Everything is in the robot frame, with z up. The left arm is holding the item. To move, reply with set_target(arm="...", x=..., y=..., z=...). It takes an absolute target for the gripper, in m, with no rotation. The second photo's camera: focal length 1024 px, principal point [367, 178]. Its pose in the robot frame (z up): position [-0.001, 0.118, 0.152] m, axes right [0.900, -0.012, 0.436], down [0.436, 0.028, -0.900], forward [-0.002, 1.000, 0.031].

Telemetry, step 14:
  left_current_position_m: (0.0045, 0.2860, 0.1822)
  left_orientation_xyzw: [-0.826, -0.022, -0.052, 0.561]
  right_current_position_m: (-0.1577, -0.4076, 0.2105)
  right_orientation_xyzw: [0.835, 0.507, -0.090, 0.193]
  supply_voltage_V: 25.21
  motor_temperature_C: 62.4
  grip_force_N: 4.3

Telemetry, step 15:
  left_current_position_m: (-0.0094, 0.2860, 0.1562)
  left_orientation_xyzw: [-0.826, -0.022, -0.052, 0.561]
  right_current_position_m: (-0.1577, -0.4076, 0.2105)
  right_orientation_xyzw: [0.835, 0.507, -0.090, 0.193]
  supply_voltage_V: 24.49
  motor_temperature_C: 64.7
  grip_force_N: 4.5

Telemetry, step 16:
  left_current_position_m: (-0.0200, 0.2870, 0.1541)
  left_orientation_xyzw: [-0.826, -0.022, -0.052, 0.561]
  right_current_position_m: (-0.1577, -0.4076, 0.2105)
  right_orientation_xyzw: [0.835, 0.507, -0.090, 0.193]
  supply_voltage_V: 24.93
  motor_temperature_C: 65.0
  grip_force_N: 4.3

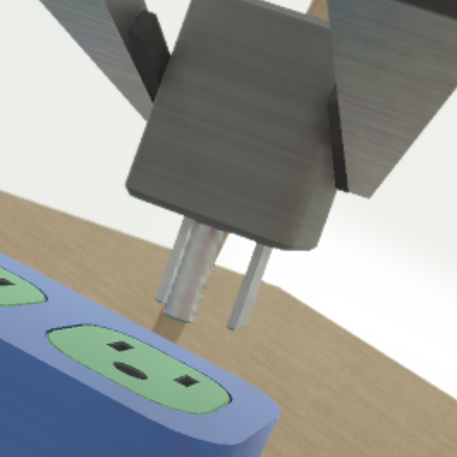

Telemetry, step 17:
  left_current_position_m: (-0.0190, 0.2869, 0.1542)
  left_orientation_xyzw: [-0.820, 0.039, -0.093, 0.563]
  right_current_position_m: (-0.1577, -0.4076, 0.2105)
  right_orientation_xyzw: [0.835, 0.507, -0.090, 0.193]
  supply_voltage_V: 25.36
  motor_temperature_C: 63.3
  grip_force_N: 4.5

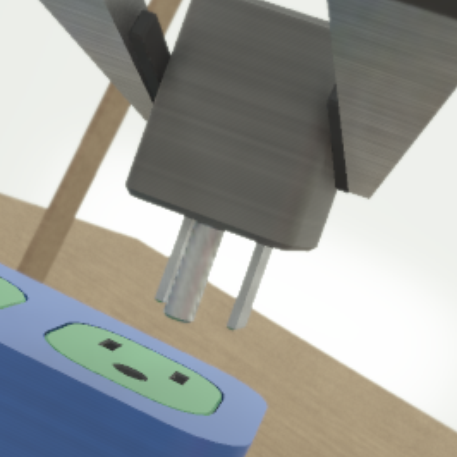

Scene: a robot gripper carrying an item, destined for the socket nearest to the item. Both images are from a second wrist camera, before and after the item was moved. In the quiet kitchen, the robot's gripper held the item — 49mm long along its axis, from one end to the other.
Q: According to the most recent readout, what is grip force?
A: 4.5 N
